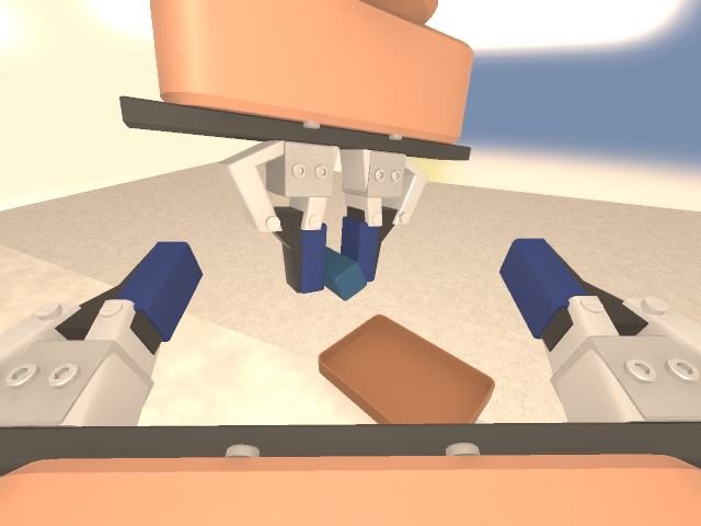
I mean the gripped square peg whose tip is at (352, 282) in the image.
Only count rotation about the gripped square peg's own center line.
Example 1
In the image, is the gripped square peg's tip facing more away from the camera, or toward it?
Toward
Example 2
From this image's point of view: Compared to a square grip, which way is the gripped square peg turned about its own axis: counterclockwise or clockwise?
Counterclockwise
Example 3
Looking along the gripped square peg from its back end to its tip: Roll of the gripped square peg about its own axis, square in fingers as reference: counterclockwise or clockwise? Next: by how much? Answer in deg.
Clockwise, 28°
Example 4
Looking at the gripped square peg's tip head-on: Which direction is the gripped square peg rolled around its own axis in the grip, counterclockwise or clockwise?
Counterclockwise
